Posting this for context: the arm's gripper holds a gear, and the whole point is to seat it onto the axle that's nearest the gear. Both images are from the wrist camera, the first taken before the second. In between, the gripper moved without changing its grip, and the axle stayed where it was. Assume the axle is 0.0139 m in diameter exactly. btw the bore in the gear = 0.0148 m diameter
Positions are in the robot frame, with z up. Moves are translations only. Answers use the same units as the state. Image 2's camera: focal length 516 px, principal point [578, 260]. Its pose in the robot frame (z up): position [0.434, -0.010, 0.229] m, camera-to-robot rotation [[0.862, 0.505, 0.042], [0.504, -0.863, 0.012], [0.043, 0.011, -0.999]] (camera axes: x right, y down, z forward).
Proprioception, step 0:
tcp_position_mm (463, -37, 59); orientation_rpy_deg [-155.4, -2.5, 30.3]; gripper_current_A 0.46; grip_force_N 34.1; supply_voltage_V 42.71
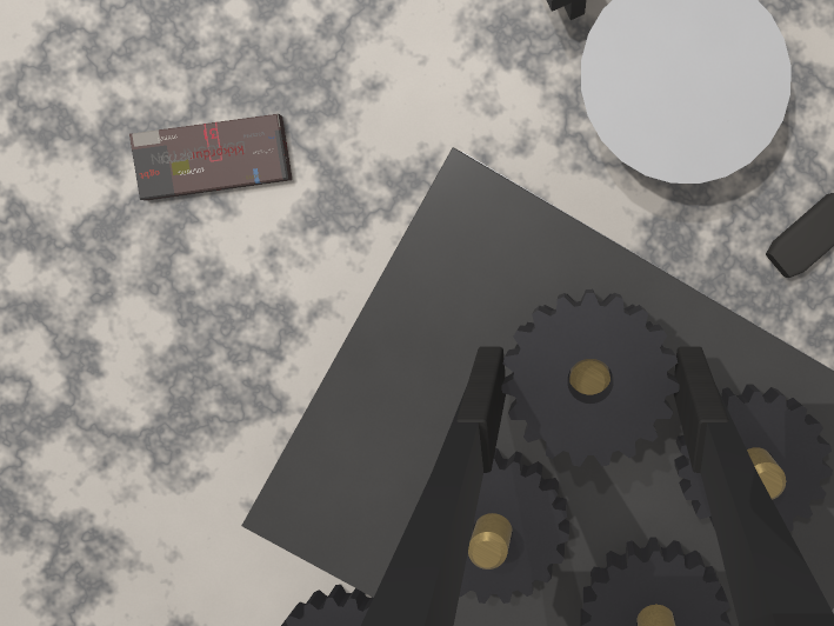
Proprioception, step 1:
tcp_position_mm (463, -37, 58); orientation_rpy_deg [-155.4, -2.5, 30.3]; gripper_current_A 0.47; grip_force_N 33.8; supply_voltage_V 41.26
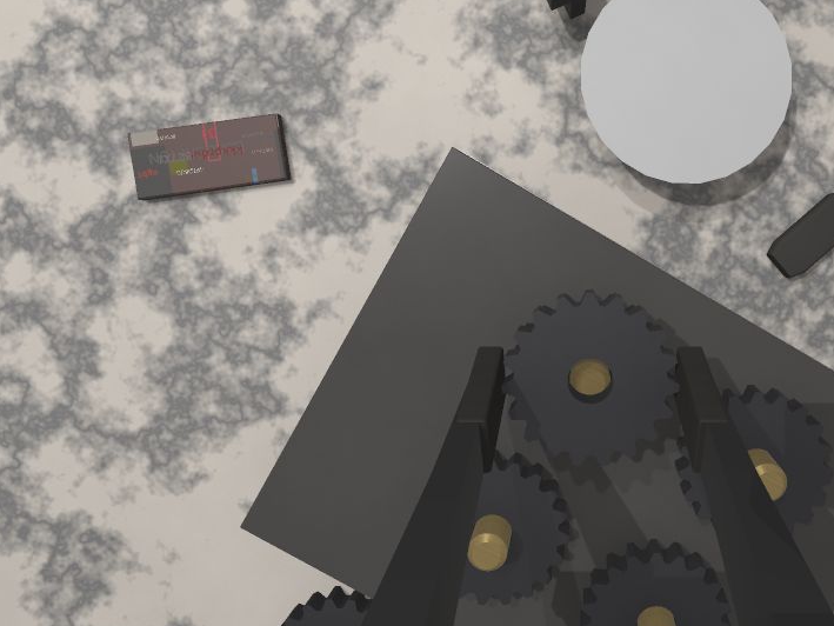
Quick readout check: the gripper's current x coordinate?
463
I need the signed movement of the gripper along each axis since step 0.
(0, 0, -1)
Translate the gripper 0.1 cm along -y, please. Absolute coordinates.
(463, -38, 58)
